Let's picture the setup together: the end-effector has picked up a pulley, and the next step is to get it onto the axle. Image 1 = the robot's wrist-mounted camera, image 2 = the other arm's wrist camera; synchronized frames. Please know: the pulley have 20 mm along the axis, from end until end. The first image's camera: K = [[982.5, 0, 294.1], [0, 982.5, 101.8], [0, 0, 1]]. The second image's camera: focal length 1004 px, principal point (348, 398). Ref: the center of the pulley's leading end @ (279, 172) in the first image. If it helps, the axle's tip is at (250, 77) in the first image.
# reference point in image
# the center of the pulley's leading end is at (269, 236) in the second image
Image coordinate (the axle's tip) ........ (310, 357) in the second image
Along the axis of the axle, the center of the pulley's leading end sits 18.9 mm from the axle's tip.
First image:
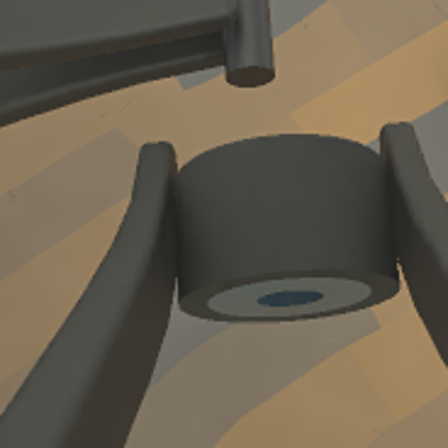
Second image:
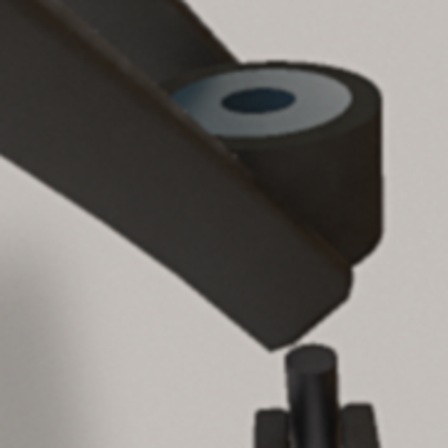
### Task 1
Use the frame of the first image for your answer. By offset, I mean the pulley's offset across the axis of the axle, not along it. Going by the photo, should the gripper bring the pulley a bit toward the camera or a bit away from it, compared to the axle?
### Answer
A bit away from the camera, 4.7 mm.
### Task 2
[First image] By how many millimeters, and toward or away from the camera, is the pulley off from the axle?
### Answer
4.7 mm toward the camera.
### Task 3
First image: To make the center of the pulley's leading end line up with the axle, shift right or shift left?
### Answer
Left
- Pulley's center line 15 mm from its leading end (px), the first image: (287, 266)
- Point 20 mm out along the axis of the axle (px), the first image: (258, 190)
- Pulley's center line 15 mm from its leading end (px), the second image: (261, 135)
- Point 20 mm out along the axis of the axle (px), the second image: (303, 239)
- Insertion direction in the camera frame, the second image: [0.03, 0.80, 0.59]
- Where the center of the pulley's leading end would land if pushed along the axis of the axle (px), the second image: (279, 347)
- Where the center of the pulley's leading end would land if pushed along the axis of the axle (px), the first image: (271, 63)
